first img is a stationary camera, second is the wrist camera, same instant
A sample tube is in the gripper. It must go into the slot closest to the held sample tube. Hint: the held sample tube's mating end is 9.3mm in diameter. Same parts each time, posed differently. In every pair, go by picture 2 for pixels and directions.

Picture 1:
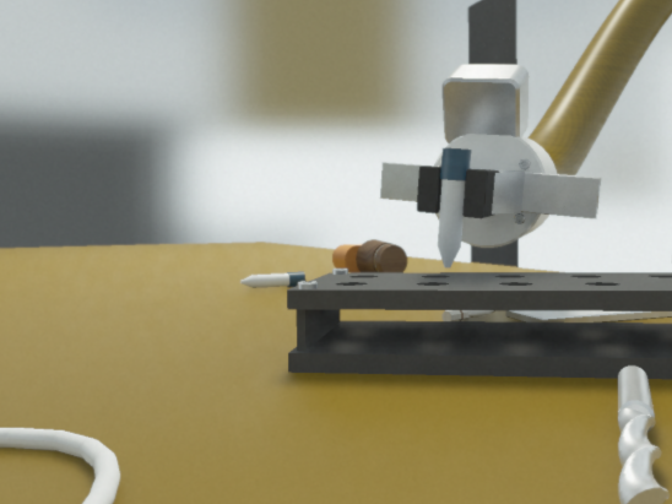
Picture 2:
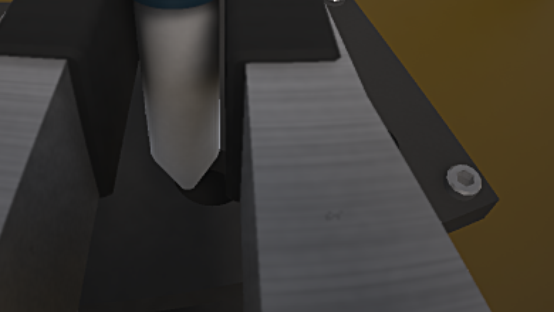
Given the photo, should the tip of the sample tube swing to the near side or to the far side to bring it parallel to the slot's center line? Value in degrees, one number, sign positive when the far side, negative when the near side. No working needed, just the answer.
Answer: 3

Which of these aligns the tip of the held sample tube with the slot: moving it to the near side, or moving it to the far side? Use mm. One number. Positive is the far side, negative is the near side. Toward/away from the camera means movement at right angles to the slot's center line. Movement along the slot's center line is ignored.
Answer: 4

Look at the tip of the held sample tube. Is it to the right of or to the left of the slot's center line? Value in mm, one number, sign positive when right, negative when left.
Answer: -3

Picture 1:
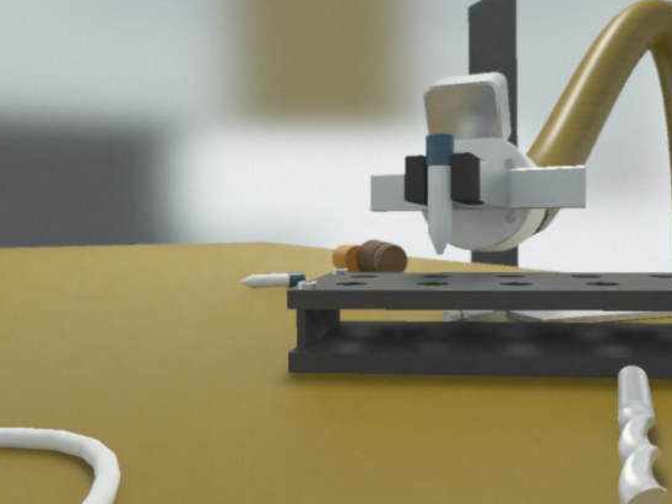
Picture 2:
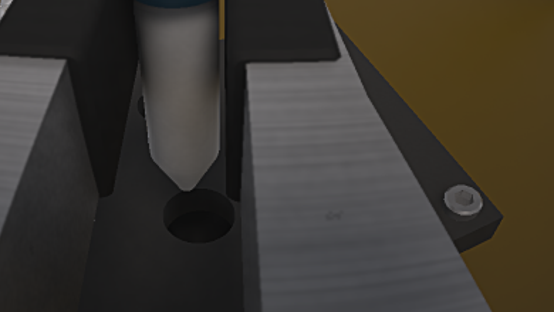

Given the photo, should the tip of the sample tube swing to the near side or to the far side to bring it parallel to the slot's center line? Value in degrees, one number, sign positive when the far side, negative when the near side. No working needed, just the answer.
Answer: -3

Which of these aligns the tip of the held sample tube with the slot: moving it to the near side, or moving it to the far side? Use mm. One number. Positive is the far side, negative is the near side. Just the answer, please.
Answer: 1

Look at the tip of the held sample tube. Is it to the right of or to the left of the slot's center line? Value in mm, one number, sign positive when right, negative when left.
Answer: -2

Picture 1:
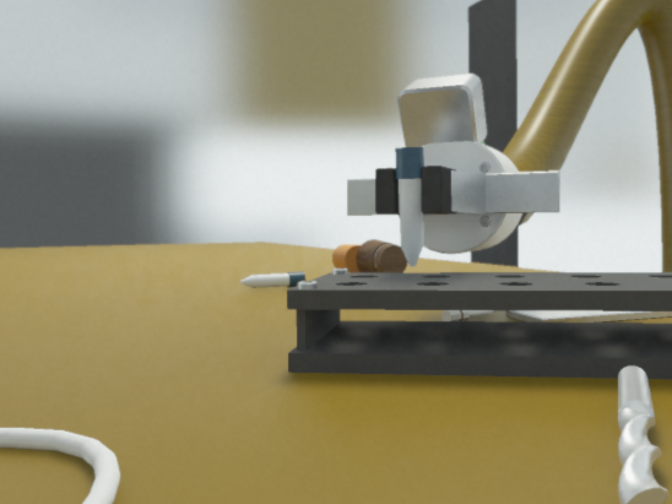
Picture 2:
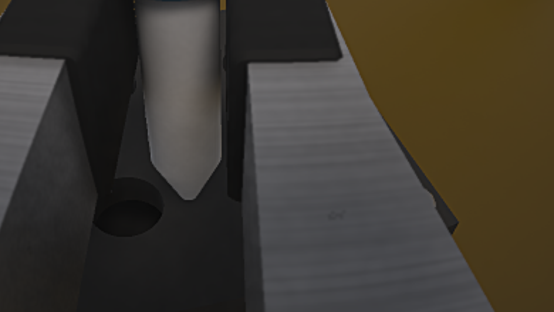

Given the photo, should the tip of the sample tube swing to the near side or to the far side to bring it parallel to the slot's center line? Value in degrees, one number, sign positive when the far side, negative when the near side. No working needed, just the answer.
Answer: 4

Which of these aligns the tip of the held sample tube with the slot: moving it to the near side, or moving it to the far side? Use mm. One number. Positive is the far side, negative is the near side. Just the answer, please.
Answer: 2

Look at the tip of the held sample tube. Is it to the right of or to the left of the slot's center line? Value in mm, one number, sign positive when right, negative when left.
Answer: 9

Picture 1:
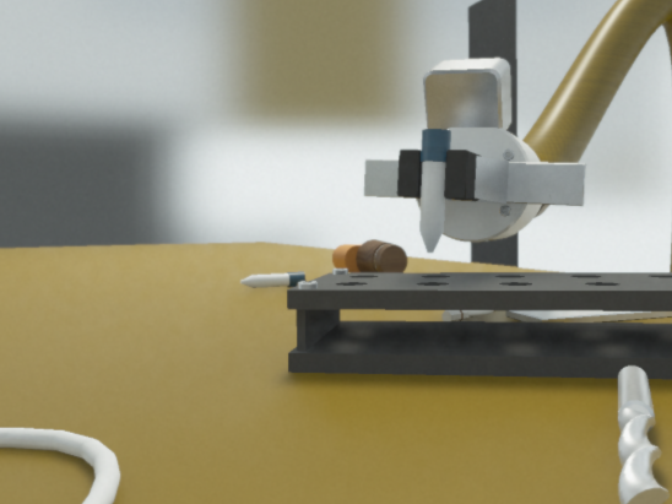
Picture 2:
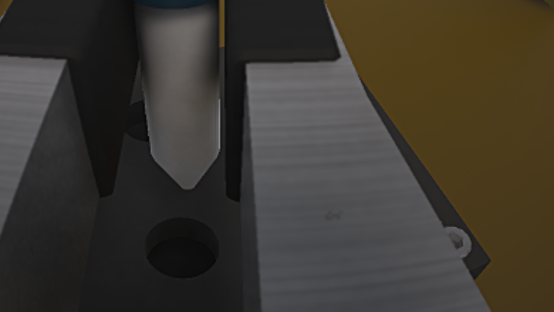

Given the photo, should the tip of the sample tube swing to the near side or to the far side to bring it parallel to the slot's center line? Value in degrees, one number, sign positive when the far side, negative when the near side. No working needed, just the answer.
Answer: 0

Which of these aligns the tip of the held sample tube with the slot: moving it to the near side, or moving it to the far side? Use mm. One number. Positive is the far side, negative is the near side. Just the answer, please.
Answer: -5

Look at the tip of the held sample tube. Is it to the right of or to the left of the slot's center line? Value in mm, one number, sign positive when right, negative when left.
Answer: 1
